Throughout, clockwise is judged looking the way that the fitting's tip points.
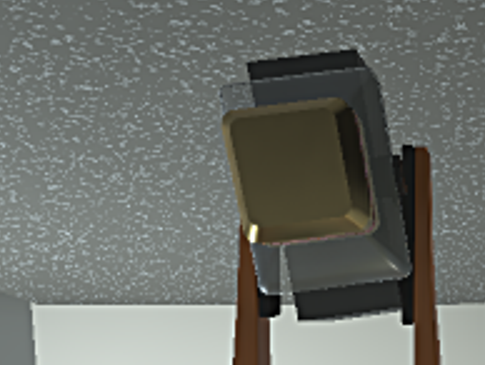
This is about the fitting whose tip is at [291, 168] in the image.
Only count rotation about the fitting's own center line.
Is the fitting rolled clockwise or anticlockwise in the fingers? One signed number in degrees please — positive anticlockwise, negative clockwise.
-10.6

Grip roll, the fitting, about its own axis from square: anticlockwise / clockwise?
clockwise
